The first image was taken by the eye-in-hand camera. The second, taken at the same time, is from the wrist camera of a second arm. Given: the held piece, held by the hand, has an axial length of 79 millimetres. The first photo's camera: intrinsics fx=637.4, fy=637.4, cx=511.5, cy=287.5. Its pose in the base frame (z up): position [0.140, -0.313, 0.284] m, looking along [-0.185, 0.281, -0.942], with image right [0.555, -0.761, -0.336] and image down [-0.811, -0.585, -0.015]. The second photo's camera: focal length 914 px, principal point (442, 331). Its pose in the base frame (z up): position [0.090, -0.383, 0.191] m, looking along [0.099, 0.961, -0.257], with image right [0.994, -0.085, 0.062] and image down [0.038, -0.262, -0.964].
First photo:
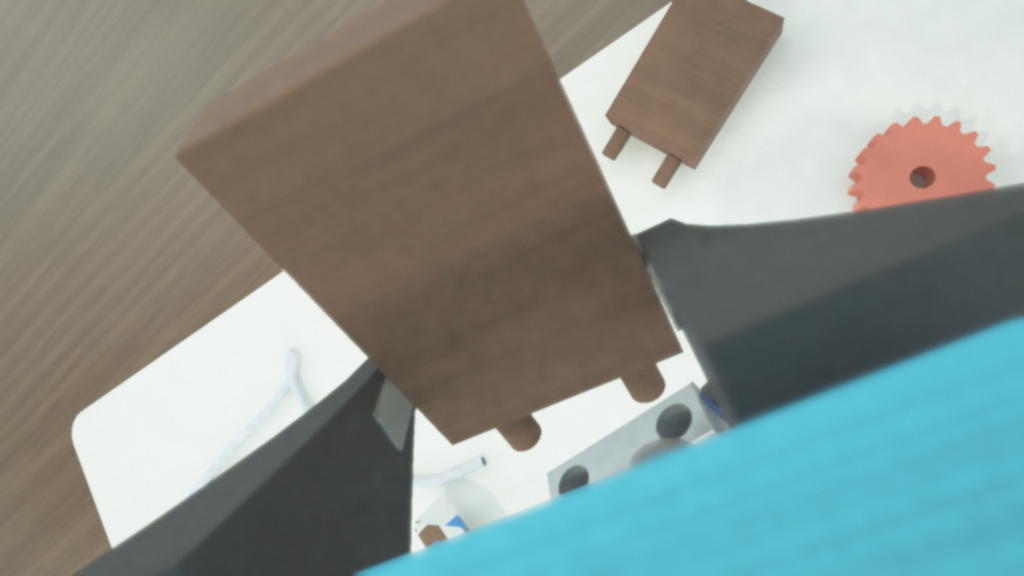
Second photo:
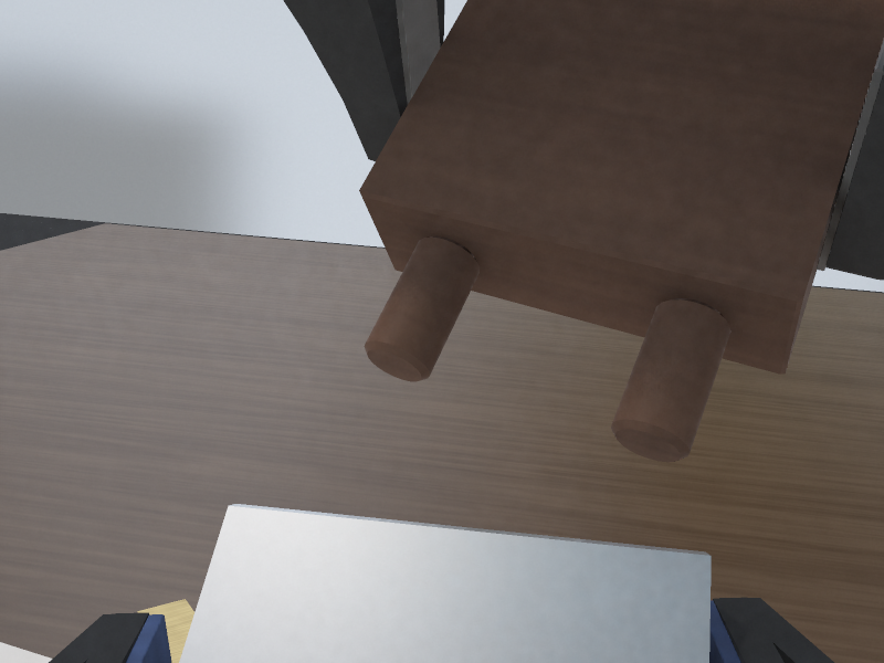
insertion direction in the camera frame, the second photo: [-0.17, 0.83, -0.52]
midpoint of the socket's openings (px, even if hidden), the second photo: (467, 554)
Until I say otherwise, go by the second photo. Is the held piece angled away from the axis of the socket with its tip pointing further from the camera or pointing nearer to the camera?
further
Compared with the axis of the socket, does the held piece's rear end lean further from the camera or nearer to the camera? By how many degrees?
nearer, 7.0°
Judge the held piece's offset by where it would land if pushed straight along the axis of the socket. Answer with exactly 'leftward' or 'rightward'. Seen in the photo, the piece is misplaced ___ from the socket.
rightward
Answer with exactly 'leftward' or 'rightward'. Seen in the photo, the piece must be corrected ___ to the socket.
leftward
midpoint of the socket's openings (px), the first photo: (621, 453)
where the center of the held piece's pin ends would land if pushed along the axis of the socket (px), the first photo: (630, 448)
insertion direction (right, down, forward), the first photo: [0.66, 0.58, 0.48]
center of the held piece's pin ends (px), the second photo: (513, 403)
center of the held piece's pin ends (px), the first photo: (586, 413)
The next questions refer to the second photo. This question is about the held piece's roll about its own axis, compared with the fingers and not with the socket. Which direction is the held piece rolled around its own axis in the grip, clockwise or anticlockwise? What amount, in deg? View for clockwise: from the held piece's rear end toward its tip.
clockwise, 0.9°
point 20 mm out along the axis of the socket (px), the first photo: (560, 405)
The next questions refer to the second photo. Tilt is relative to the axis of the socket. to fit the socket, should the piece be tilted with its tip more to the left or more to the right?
right
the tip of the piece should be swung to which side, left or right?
right
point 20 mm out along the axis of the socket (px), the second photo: (500, 354)
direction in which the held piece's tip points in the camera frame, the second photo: [-0.40, 0.83, -0.39]
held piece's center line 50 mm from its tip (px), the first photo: (458, 224)
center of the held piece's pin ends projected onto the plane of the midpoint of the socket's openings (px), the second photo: (491, 556)
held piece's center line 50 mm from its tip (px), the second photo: (677, 25)
